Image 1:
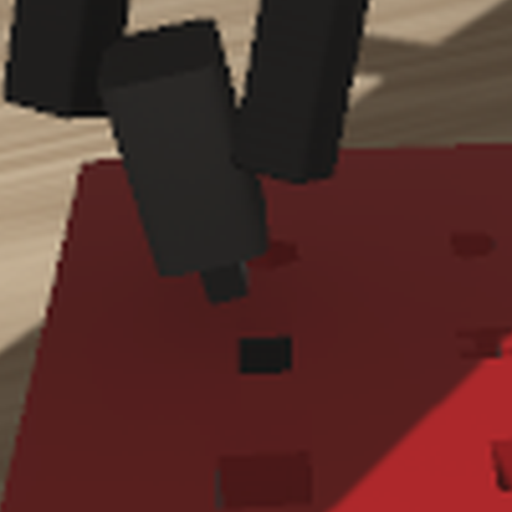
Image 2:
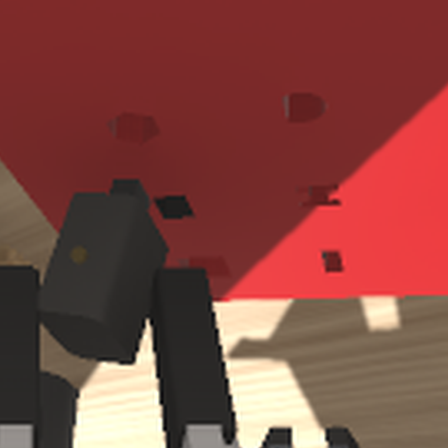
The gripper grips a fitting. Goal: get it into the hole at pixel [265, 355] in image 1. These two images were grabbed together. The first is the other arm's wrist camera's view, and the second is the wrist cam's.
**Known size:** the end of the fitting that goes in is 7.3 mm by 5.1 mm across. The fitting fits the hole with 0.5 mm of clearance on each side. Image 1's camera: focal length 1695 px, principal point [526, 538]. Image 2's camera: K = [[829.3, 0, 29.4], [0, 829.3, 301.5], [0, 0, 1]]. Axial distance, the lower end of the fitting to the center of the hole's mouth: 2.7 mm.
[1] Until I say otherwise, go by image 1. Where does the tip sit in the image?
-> [229, 289]
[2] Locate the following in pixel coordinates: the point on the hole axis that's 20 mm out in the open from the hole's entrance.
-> [250, 201]
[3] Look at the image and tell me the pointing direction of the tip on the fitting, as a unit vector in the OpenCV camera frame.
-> [0.17, 0.81, 0.56]
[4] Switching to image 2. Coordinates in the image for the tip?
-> [132, 189]
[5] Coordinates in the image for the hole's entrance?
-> [174, 207]
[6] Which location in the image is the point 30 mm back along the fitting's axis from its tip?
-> [85, 335]
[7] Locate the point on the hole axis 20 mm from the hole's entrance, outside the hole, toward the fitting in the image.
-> [165, 300]
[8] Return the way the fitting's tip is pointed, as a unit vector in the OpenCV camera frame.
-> [0.32, -0.89, 0.34]
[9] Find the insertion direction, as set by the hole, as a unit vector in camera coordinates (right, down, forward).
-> [0.15, -0.91, 0.38]
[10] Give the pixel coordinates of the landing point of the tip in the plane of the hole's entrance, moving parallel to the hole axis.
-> [134, 176]
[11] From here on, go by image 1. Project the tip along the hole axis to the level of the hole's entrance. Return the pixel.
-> [231, 308]
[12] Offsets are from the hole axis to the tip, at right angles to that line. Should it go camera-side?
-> Yes.
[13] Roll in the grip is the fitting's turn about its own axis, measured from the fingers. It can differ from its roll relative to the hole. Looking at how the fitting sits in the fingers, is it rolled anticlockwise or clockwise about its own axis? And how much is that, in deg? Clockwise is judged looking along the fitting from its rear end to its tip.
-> Can't tell exactly from this view: somewhere between 9 deg anticlockwise and 45 deg anticlockwise. I'd look again from closer, or from another side.
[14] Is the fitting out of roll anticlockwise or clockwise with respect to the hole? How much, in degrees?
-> Unclear from this view: somewhere between 10 deg clockwise and 26 deg anticlockwise. A closer look or another angle would help.
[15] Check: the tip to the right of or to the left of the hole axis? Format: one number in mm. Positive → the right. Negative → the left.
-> -4
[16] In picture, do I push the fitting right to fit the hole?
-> Yes
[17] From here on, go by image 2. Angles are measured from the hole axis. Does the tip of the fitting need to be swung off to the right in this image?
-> No.
